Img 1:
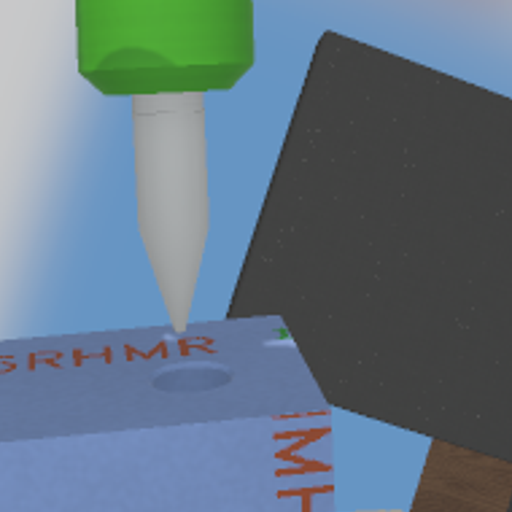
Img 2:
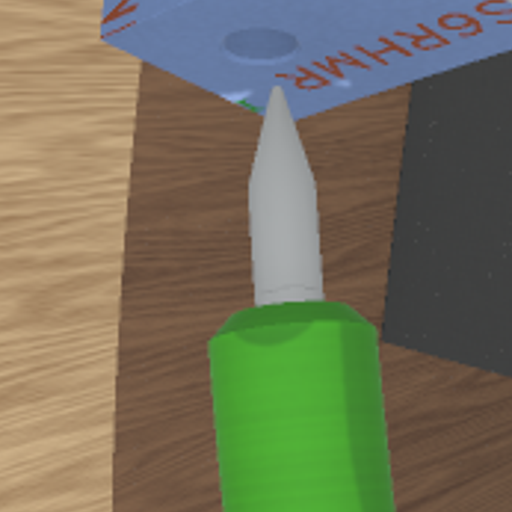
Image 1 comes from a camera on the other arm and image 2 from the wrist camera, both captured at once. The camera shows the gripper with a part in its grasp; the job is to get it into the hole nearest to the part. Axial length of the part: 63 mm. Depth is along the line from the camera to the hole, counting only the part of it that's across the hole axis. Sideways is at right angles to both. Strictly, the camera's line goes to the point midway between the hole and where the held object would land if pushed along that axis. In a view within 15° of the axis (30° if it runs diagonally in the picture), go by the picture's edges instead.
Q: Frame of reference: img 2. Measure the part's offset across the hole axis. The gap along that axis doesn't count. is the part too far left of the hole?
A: no
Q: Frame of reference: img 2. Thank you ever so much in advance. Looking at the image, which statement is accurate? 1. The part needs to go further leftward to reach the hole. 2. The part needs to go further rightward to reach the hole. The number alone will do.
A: 1
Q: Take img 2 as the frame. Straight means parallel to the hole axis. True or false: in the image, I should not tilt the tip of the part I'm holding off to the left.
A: True
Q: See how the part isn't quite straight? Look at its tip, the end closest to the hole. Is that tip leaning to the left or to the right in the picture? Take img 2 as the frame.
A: Left
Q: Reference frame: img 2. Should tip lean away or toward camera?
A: away
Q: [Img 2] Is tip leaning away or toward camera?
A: toward
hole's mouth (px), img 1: (191, 376)
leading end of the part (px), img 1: (180, 331)
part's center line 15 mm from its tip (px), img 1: (169, 144)
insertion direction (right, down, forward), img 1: [0.02, 0.95, 0.31]
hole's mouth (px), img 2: (260, 47)
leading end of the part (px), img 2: (276, 87)
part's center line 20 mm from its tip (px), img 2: (291, 322)
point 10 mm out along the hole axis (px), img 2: (256, 157)
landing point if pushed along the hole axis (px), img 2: (277, 52)
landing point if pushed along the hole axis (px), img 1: (182, 369)
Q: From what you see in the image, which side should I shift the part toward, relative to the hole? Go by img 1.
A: The right
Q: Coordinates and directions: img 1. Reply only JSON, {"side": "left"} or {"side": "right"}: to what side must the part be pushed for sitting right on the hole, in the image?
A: {"side": "right"}
